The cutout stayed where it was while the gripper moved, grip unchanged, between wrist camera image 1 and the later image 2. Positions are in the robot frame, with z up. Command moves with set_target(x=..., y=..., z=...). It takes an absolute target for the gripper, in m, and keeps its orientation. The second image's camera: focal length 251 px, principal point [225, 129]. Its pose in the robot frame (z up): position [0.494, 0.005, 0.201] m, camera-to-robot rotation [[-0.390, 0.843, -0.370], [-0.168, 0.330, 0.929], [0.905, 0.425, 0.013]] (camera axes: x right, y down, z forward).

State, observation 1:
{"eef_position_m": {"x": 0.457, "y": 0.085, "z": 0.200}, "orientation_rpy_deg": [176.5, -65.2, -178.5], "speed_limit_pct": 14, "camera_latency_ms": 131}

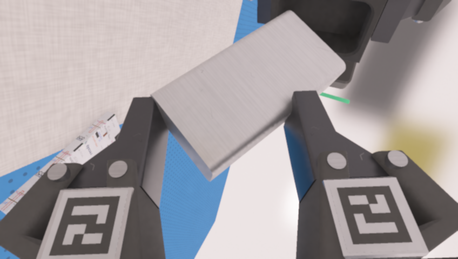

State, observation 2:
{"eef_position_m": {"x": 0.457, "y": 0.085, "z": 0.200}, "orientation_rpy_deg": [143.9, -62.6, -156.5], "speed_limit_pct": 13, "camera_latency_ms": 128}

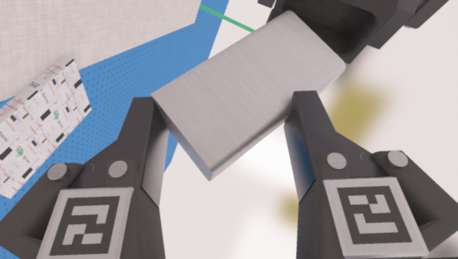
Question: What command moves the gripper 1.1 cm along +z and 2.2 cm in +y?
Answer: set_target(x=0.457, y=0.107, z=0.211)
